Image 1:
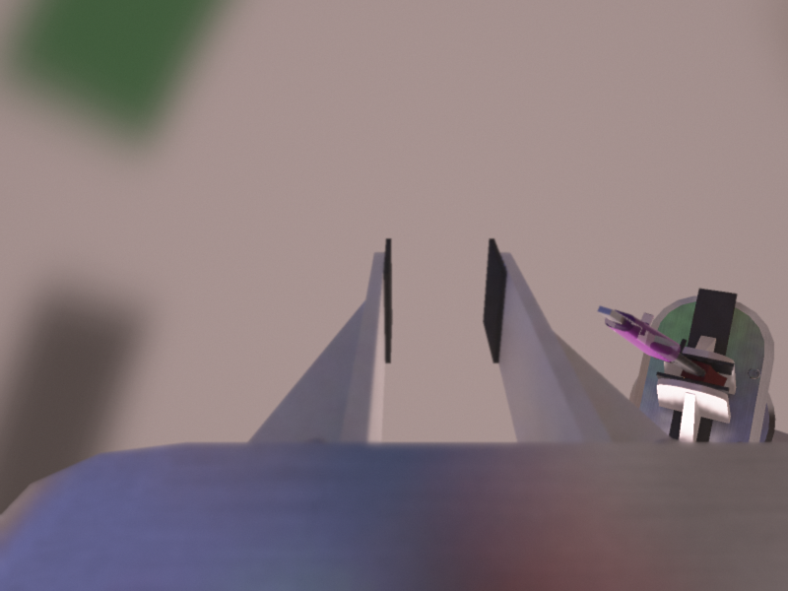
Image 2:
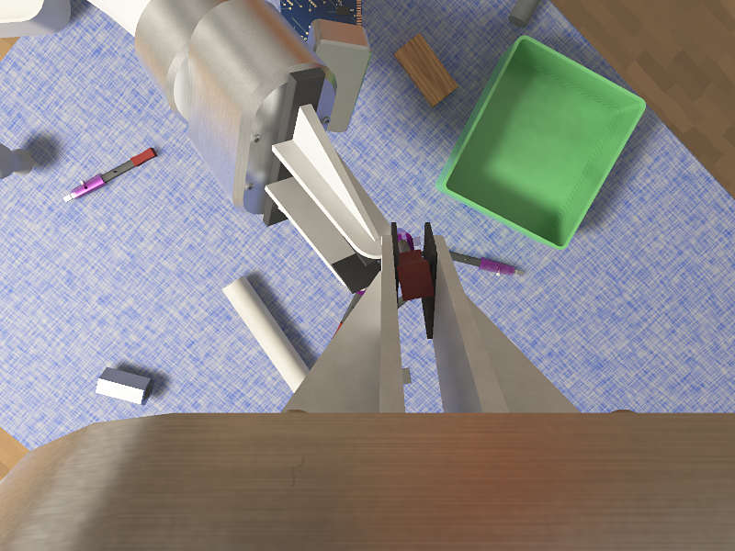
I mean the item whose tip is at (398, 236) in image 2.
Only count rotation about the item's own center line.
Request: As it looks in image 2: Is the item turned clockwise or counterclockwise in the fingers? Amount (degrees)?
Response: 11° counterclockwise

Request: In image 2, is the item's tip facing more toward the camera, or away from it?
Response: Away

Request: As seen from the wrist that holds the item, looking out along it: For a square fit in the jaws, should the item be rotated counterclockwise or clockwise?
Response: Clockwise
